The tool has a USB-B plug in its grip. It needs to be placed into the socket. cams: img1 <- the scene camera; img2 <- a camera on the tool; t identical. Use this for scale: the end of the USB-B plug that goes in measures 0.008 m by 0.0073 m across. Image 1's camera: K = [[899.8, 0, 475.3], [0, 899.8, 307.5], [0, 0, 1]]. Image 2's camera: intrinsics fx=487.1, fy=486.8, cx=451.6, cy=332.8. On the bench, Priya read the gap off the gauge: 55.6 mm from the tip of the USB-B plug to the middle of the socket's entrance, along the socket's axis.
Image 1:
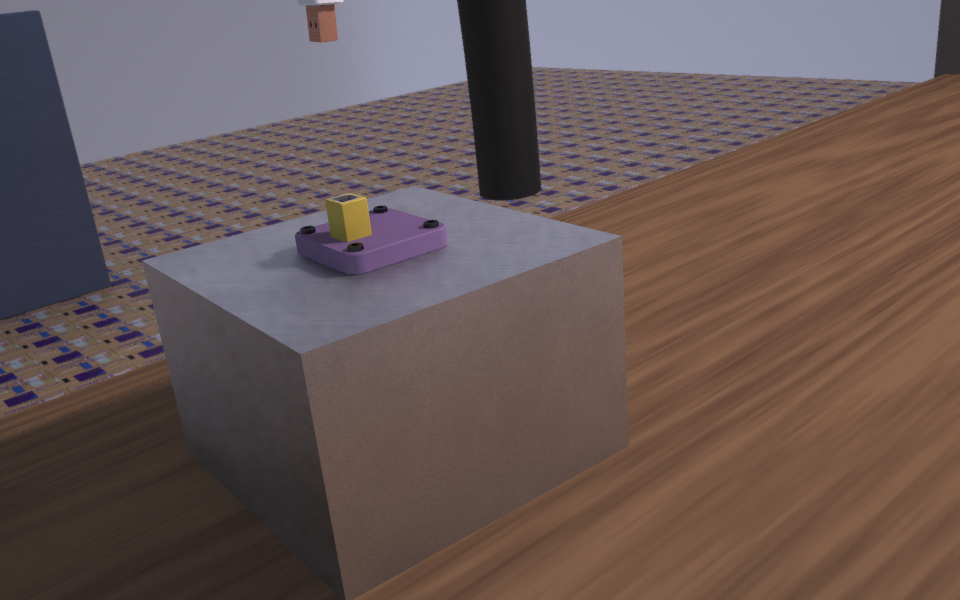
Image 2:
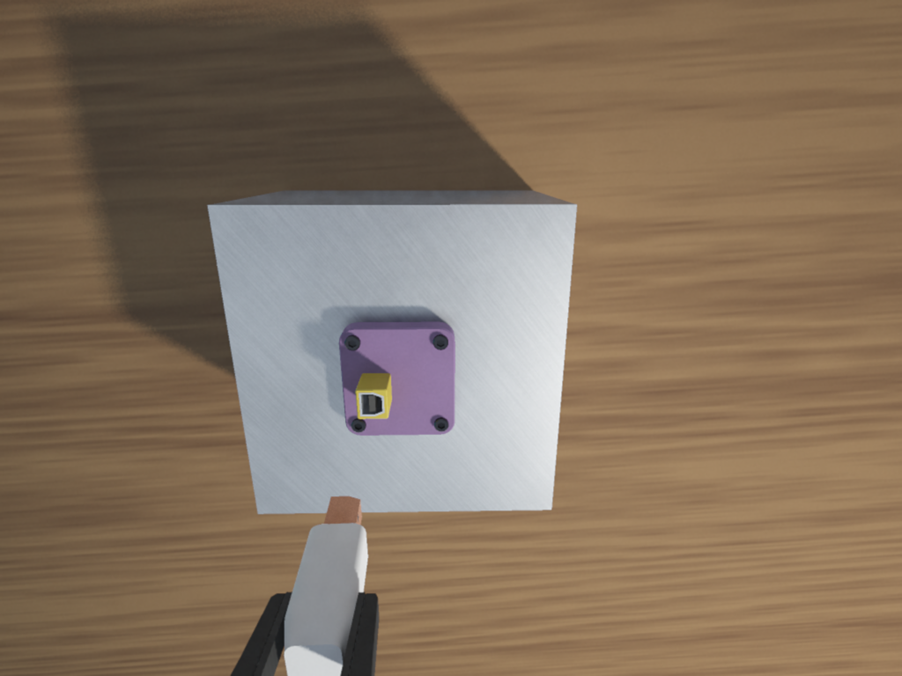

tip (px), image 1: [324, 40]
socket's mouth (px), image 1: [345, 198]
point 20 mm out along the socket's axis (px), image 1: [337, 144]
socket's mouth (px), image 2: [371, 404]
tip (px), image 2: [346, 508]
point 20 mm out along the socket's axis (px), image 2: [363, 433]
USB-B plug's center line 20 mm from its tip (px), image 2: [333, 571]
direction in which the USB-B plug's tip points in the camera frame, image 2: [-0.06, -0.36, 0.93]
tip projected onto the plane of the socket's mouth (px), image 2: [374, 404]
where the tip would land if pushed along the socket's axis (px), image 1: [348, 197]
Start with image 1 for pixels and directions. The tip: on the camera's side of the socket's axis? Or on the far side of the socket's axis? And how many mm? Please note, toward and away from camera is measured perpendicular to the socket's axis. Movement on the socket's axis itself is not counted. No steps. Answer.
0.3 mm to the far side
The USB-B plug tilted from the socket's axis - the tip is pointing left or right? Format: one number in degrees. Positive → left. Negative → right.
3
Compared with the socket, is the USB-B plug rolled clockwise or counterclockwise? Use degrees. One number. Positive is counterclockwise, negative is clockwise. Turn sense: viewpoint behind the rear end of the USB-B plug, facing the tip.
0
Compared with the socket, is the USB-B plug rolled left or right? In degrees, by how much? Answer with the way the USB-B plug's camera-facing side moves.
0°
